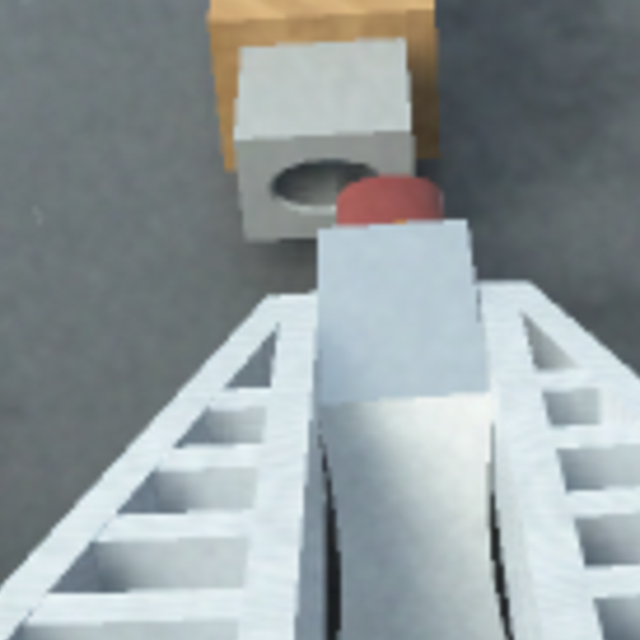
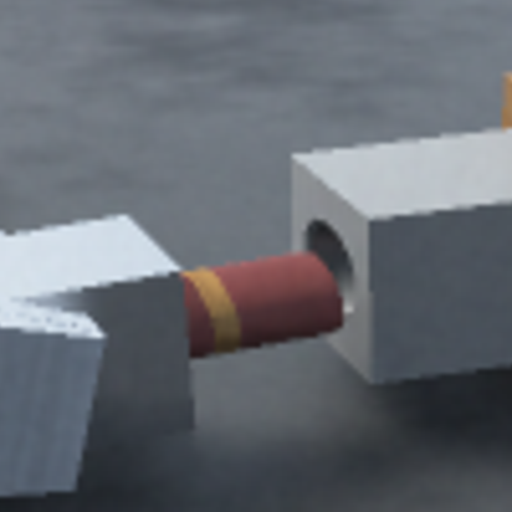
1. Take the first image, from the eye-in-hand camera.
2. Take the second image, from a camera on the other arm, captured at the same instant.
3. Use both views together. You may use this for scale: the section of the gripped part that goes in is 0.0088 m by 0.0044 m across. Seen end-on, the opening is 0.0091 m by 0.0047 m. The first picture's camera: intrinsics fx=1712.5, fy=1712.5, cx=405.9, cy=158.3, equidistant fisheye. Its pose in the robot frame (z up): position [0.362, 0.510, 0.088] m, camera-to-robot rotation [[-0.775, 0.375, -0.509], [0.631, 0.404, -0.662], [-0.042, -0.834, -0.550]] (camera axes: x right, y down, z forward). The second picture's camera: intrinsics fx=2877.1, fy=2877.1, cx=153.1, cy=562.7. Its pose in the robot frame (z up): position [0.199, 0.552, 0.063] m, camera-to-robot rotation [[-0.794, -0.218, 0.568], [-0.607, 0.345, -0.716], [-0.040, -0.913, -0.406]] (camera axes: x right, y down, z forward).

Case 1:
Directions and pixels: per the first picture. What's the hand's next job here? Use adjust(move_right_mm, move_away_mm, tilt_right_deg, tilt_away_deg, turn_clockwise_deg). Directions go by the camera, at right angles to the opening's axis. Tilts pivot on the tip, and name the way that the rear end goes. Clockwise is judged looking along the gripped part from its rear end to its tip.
adjust(-5.2, 0.5, -1, -3, 0)
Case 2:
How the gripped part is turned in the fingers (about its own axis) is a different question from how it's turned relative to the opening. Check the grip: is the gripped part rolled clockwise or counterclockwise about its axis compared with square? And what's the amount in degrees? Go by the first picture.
0 degrees
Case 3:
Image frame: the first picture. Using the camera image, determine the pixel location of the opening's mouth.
[326, 186]
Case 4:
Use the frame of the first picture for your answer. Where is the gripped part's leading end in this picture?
[389, 195]
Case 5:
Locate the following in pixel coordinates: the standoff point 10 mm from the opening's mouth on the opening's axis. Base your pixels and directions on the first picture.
[326, 257]
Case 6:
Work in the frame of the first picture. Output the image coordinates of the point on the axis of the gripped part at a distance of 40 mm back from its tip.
[415, 568]
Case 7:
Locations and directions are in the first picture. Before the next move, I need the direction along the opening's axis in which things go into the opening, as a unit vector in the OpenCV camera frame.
[-0.04, -0.55, 0.84]
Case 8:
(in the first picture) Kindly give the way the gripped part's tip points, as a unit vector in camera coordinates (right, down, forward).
[-0.05, -0.59, 0.81]
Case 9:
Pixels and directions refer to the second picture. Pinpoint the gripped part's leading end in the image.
[320, 291]
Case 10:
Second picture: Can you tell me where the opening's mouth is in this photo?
[329, 266]
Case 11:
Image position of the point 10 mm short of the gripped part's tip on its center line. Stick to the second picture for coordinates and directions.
[160, 320]
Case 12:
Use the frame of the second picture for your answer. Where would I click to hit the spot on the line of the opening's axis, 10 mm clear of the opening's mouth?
[173, 286]
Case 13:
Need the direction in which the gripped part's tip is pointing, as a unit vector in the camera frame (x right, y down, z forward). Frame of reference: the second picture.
[0.96, -0.19, 0.22]
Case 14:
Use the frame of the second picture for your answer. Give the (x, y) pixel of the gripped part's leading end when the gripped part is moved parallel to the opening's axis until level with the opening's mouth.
[357, 286]
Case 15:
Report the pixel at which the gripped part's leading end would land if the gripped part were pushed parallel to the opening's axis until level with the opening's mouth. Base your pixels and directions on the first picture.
[388, 180]
